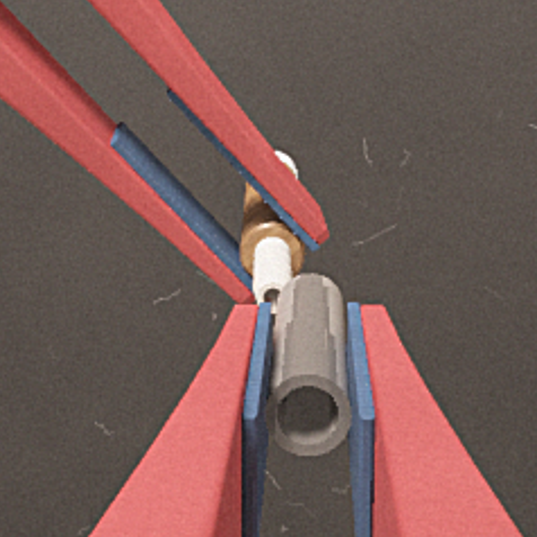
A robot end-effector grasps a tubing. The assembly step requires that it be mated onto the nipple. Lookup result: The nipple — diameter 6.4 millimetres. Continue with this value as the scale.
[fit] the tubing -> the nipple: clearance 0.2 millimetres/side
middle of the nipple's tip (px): (273, 298)
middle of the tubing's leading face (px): (310, 304)
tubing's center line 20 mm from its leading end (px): (309, 352)
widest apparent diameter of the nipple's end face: 32 px
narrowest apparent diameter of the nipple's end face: 31 px
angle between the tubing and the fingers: 1°
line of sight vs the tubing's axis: 17°
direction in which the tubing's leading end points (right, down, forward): [0.01, -0.16, 0.99]
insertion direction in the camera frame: [-0.03, -0.17, 0.99]
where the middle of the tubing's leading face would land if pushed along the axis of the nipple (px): (307, 281)
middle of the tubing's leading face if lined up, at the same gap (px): (273, 322)

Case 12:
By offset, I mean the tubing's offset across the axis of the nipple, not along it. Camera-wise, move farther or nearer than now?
Farther

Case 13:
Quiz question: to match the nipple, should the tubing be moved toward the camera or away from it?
Away from it

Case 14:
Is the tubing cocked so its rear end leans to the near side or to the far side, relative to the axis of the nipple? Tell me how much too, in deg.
1° to the near side

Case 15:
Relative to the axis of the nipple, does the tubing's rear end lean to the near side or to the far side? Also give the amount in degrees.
1° to the near side

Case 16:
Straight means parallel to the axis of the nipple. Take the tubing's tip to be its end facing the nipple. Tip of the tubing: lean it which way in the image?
Left

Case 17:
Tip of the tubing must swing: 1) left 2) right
1
